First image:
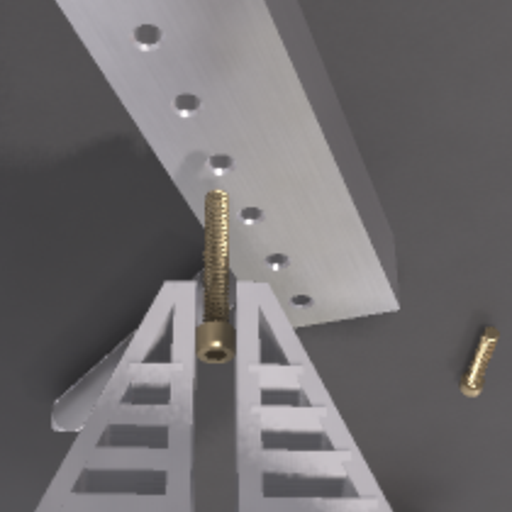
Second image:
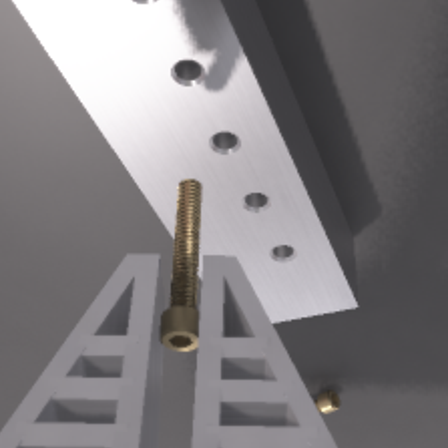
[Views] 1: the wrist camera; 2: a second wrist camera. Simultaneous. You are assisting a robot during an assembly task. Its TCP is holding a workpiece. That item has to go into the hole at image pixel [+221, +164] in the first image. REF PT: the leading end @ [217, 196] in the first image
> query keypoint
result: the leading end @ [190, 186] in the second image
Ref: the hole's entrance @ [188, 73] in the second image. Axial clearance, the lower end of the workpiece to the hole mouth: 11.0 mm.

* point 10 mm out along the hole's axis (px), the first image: [220, 225]
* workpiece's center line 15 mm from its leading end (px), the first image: [216, 301]
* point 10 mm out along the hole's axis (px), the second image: [183, 133]
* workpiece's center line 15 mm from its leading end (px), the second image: [184, 288]
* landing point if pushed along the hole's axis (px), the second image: [194, 120]
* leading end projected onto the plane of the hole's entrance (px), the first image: [217, 126]

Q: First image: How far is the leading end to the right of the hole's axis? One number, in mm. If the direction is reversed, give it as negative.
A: -0.5

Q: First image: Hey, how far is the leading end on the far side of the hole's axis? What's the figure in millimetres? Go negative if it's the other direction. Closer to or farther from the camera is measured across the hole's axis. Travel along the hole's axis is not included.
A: -7.7

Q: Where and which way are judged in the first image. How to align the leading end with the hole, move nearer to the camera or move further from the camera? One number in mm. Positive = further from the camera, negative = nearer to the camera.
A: 7.7
